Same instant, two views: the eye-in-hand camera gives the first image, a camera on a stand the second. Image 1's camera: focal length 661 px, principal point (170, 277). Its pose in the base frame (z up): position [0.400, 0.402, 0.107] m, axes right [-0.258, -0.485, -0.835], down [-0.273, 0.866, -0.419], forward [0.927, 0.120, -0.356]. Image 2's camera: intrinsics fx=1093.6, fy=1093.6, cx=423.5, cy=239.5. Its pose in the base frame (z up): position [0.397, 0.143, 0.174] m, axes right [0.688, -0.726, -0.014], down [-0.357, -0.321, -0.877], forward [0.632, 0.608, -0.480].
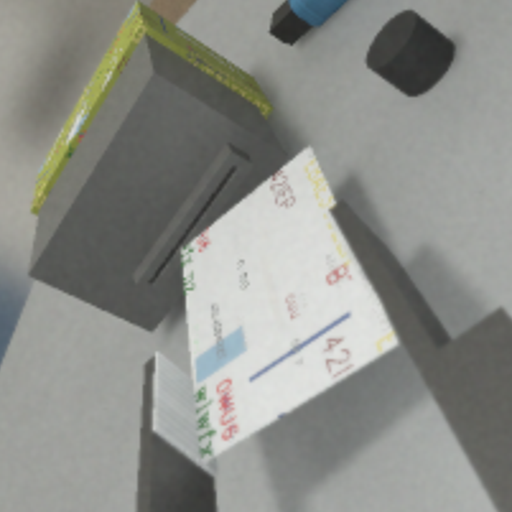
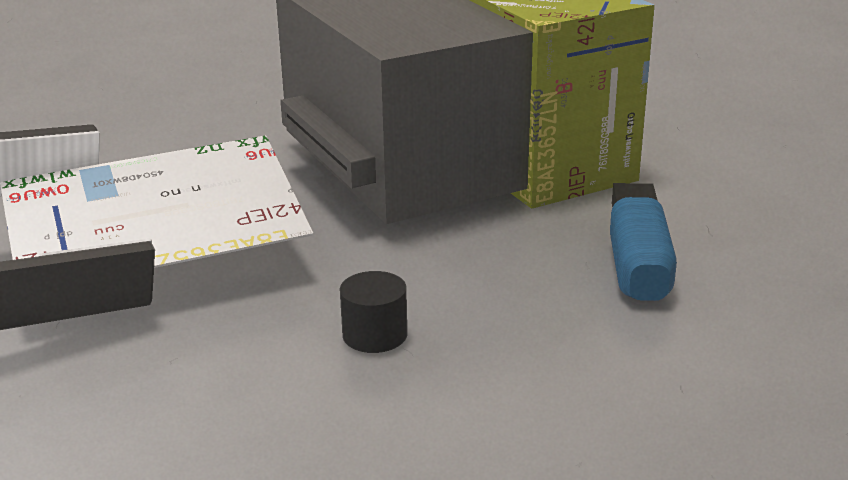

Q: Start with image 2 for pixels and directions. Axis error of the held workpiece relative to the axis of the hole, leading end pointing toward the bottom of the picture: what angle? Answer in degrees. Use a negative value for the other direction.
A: 2
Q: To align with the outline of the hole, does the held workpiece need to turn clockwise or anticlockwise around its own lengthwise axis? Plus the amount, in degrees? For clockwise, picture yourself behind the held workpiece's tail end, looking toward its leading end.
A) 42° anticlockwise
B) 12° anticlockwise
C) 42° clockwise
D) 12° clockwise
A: B
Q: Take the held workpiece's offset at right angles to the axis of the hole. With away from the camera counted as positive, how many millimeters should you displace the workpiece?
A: 21.3 mm
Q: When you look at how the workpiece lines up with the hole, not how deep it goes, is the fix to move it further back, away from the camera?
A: Yes
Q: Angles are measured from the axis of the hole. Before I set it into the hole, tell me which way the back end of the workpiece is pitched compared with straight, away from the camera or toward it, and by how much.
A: Away from the camera by 6°
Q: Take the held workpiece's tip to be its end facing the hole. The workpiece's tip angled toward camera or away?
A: toward
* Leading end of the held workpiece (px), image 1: (242, 201)
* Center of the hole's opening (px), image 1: (191, 228)
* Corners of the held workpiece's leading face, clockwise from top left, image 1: (184, 247), (305, 148), (307, 150), (186, 248)
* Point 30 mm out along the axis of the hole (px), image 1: (201, 273)
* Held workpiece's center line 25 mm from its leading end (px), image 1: (253, 246)
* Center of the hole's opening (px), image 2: (314, 141)
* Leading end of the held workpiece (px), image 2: (288, 182)
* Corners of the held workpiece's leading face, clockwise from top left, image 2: (267, 137), (312, 230), (312, 232), (267, 139)
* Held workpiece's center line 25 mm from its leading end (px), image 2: (212, 197)
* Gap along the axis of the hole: 18.8 mm
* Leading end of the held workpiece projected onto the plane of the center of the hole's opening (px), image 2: (342, 170)
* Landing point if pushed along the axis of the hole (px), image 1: (233, 176)
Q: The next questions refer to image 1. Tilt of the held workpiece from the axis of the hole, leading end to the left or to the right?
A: Right
